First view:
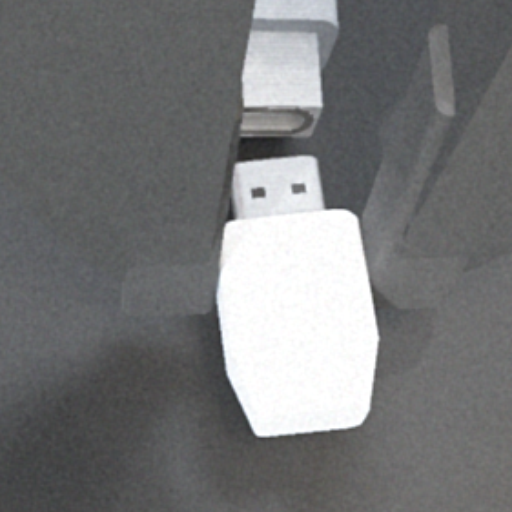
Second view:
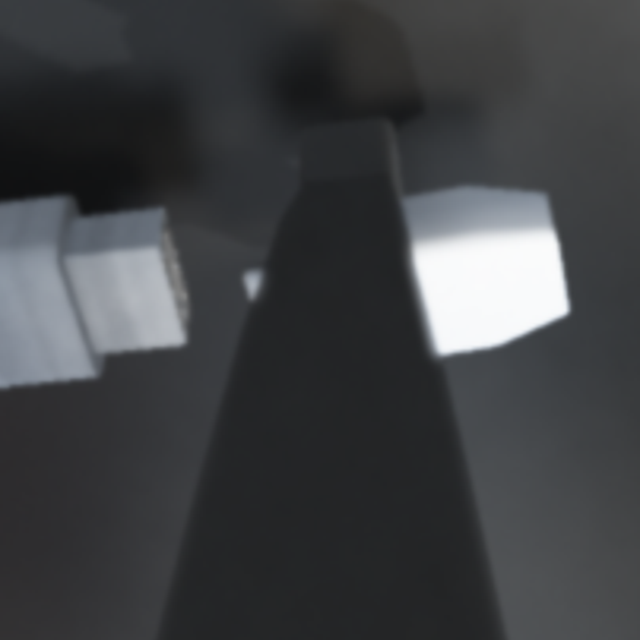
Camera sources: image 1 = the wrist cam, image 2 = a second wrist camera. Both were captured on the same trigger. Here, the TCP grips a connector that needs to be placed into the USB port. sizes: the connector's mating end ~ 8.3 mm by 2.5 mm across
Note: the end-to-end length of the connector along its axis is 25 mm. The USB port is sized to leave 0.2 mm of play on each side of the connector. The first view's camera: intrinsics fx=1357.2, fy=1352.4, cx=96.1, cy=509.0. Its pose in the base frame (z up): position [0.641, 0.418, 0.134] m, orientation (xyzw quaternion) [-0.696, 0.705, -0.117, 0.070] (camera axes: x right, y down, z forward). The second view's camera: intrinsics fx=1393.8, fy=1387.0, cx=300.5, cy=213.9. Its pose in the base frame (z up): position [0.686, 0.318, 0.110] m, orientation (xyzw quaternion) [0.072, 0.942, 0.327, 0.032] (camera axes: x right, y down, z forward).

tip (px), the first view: (271, 164)
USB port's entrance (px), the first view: (258, 120)
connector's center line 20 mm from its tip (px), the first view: (303, 368)
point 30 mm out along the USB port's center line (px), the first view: (276, 415)
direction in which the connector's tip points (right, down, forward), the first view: [-0.10, -0.96, 0.26]
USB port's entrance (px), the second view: (174, 276)
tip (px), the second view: (256, 304)
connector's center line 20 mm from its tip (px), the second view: (495, 263)
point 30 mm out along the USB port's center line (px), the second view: (523, 238)
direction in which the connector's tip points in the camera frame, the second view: [-0.97, 0.18, 0.16]
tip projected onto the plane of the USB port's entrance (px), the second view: (170, 313)
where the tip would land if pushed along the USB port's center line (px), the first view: (267, 93)
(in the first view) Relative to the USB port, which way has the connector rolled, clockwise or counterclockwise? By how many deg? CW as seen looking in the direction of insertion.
counterclockwise, 5°
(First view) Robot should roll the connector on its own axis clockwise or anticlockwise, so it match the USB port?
clockwise
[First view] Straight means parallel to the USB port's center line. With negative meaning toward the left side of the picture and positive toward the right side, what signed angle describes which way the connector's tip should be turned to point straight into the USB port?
+5°
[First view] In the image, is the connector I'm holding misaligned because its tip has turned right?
No
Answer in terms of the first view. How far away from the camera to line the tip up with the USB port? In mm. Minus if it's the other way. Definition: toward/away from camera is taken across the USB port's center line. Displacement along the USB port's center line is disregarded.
+4.6
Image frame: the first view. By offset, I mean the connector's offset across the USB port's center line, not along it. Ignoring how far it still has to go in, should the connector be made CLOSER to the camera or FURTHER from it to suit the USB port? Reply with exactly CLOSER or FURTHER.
FURTHER
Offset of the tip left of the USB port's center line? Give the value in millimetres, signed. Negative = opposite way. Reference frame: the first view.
-1.0
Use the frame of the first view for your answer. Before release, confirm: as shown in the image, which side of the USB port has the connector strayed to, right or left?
Right
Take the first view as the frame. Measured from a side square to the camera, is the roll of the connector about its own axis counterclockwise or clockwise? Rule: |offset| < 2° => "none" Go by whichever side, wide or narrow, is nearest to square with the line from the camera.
clockwise
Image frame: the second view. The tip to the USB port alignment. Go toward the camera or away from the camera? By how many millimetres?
away, 3.6 mm
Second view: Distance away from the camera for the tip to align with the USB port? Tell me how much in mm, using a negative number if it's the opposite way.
+3.6
